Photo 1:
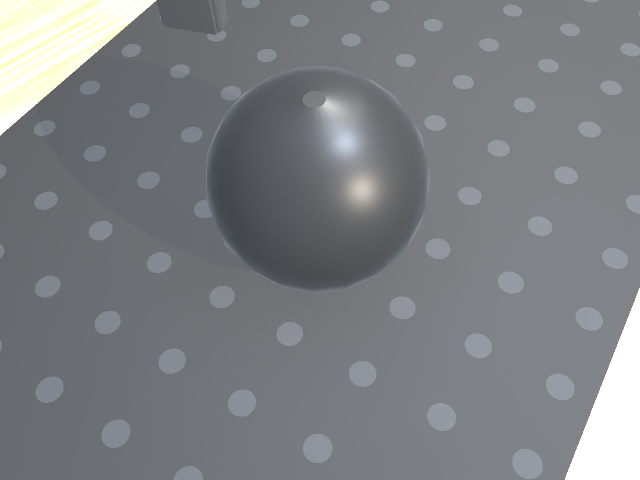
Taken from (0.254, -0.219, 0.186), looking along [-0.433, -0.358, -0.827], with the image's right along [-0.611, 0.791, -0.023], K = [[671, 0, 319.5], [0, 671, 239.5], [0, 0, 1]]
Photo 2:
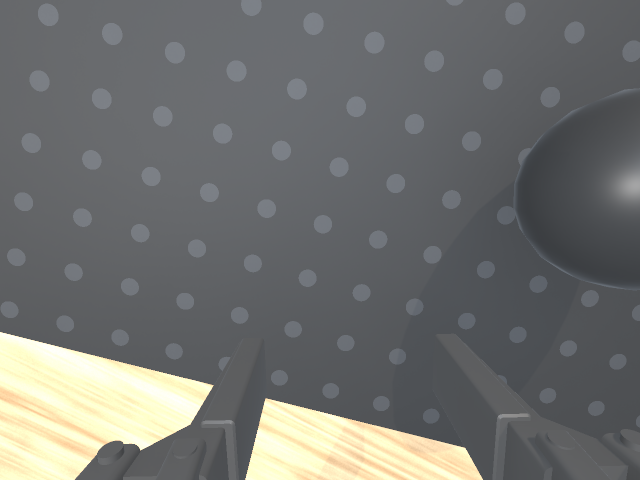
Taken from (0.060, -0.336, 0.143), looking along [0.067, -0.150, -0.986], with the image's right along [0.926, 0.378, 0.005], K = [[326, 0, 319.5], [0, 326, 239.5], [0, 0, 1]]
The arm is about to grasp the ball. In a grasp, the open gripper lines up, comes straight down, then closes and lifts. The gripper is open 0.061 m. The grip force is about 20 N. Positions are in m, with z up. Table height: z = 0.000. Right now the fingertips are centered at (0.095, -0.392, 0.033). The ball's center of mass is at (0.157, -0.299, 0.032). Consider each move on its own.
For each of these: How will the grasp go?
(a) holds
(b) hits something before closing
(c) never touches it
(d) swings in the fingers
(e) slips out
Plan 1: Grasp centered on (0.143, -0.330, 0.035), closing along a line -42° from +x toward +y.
b
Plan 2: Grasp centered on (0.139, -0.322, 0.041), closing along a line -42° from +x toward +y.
e
